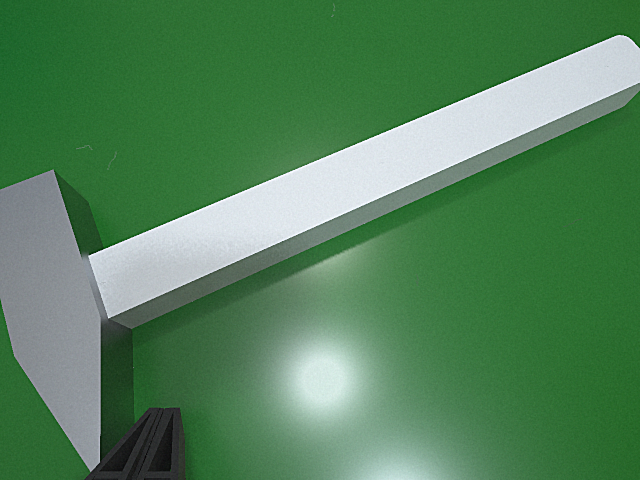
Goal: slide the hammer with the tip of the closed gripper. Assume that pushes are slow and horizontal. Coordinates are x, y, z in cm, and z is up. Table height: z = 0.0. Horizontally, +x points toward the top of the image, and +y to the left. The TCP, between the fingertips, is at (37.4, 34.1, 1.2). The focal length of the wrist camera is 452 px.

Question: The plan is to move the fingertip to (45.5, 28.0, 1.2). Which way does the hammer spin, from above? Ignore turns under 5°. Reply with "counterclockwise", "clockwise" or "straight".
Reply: counterclockwise

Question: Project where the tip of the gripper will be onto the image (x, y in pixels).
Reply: (376, 162)

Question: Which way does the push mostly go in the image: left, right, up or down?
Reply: up

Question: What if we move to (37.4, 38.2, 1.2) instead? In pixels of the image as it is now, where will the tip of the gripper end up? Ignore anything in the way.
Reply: (12, 421)

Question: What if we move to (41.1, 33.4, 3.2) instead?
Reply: (184, 269)

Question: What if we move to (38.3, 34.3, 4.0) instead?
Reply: (123, 381)
